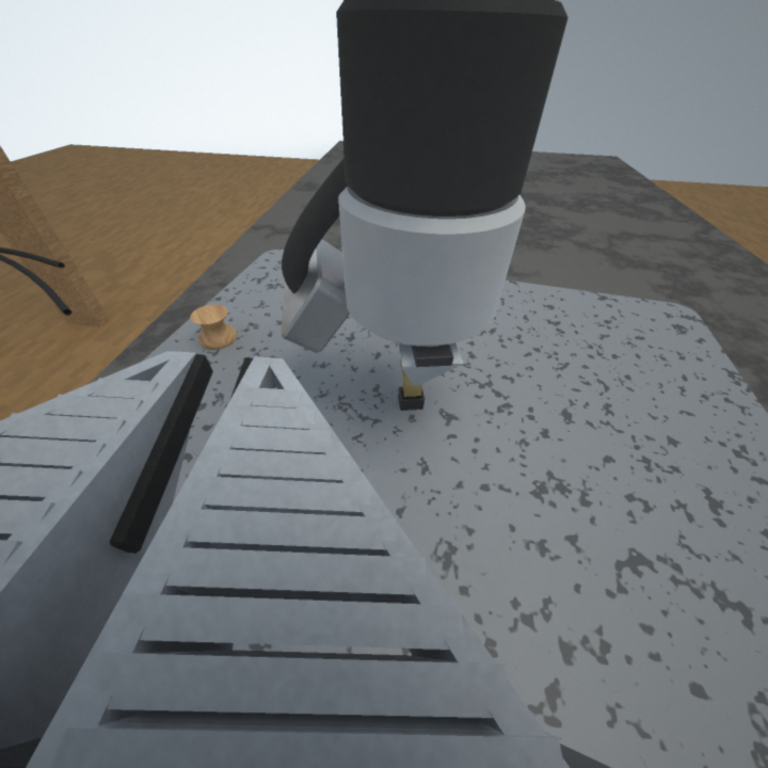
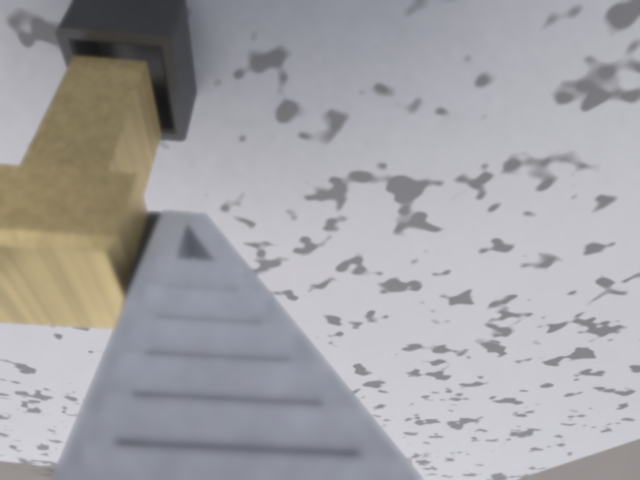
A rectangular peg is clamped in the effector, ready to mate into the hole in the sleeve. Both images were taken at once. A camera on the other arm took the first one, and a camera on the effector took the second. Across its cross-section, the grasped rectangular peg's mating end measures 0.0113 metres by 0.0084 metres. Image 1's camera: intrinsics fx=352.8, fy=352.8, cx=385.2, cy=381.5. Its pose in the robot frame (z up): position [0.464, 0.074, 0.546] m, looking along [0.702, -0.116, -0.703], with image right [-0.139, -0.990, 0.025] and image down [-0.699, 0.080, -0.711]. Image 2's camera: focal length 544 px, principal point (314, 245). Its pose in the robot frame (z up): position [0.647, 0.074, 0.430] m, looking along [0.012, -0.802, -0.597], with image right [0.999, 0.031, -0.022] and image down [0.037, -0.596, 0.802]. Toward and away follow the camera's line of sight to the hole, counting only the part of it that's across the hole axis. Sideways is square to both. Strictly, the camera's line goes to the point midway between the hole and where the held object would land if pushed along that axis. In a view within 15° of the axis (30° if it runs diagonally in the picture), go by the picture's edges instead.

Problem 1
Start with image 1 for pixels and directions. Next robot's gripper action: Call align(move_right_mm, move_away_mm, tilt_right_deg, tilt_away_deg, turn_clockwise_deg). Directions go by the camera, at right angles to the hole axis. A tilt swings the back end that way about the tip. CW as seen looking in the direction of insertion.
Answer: align(0.1, 0.3, 0, 0, 0)
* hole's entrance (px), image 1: (411, 393)
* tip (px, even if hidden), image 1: (411, 392)
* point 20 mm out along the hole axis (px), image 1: (413, 371)
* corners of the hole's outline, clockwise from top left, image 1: (401, 388), (419, 387), (422, 398), (403, 399)
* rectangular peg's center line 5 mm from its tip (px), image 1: (412, 386)
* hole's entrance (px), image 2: (126, 90)
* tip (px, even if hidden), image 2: (121, 96)
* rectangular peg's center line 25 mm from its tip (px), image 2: (59, 259)
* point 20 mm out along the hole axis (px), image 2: (83, 210)
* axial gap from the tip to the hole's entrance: 1 mm
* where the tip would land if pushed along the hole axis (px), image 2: (123, 88)
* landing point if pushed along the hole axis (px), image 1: (411, 393)
